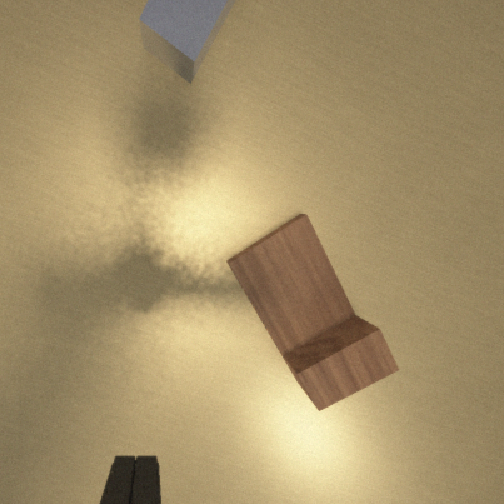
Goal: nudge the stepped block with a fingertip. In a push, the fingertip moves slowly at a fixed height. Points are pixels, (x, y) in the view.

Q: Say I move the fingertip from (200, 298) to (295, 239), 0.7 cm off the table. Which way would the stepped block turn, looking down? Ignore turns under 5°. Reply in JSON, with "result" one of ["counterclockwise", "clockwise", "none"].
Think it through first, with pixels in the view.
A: In the view, it goes mostly right.
The center of mass is at (316, 330). Projected to the push's height, it's at (313, 327).
The push's line passes above the center of mass.
Pushing right, above the center of mass, turns it clockwise.
Answer: {"result": "clockwise"}
